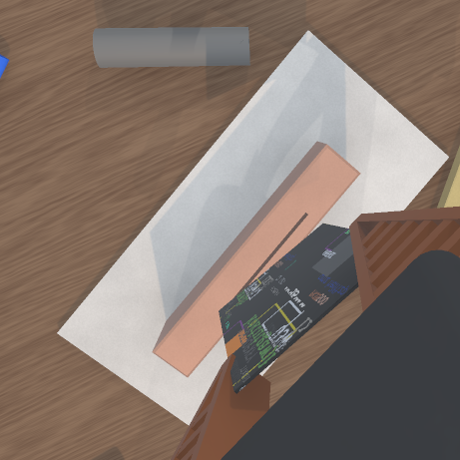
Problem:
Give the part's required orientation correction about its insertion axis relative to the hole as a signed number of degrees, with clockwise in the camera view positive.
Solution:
-12°
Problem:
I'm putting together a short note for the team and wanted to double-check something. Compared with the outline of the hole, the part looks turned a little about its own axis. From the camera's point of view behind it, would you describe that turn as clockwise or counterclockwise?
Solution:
Clockwise
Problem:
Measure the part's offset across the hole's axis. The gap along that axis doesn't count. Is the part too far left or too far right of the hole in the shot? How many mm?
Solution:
Right, 2.1 mm
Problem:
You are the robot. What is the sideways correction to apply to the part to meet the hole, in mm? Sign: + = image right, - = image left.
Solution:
-2.1 mm
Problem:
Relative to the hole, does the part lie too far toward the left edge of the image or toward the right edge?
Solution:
It lies too far toward the right edge.
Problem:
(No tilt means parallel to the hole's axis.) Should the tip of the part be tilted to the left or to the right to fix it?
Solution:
The tip should be tilted to the right.
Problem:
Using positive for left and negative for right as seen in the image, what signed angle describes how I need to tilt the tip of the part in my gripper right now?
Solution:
-6°
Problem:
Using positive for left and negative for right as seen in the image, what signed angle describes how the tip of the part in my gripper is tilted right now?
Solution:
6°
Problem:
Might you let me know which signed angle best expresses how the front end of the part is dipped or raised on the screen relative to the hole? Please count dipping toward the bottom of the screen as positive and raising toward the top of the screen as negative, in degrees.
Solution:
+8°
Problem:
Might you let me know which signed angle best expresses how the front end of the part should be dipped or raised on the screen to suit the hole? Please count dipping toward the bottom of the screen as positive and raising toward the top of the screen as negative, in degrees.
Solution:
-8°
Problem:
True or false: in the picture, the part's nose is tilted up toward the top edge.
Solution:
False
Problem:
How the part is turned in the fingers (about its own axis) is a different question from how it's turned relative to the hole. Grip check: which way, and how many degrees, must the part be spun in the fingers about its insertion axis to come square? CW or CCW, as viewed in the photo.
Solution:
CCW 12°
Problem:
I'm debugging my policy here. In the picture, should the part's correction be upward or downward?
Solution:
Downward
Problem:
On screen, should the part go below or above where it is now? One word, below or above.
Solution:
below
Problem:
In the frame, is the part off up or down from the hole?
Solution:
up
